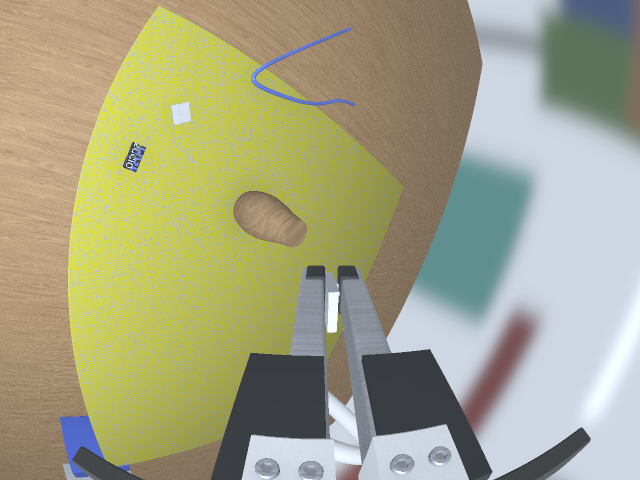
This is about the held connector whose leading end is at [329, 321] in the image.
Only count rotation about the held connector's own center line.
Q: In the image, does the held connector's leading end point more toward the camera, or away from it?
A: Away
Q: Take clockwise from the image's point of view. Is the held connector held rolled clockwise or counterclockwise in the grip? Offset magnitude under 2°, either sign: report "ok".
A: Counterclockwise
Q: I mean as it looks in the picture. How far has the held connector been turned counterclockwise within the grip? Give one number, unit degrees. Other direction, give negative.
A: 6
